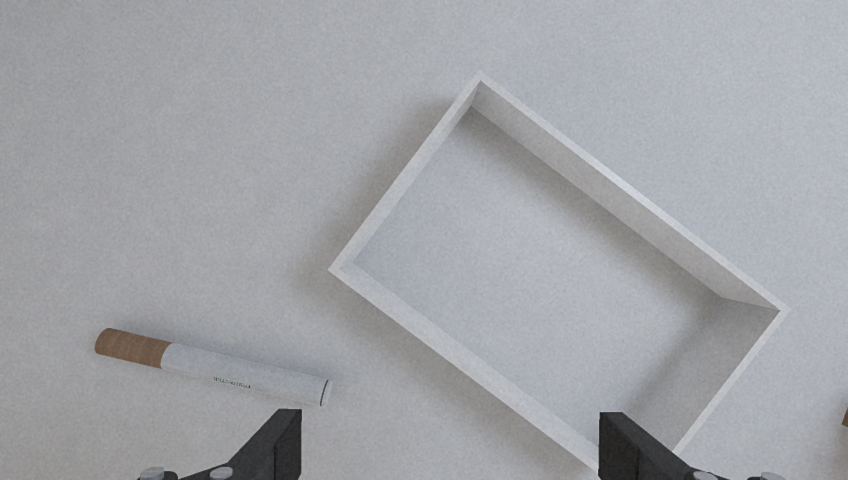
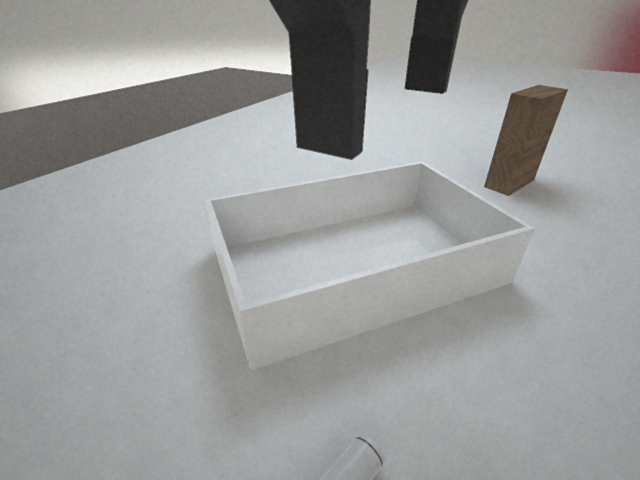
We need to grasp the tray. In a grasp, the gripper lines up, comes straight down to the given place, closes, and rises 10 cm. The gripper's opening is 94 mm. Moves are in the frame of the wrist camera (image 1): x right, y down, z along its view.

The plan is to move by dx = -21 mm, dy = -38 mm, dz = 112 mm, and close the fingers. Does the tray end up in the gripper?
Yes.

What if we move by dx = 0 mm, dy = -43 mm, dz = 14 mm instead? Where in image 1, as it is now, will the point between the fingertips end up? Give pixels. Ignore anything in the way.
(447, 299)

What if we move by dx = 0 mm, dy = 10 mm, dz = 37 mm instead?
(445, 425)

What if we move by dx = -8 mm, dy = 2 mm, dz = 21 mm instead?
(423, 421)

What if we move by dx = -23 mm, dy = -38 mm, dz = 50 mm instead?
(390, 300)
